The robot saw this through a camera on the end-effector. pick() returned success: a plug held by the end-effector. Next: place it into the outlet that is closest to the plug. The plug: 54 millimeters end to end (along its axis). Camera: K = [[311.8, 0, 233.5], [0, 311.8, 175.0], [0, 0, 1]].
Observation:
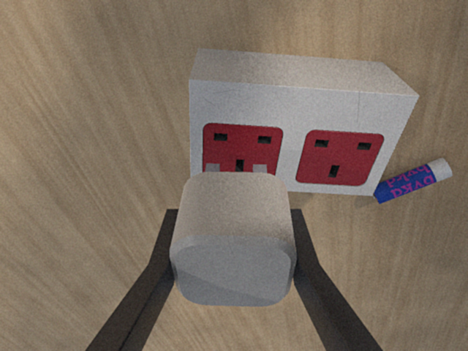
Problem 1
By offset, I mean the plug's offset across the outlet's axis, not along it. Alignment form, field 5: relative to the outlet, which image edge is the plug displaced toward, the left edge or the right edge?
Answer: Left edge
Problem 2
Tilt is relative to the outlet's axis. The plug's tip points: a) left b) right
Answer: b
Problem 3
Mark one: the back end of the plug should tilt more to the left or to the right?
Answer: right
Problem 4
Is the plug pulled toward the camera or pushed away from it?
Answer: pushed
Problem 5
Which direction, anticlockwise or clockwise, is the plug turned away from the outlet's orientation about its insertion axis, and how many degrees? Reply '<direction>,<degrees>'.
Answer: anticlockwise,4.3
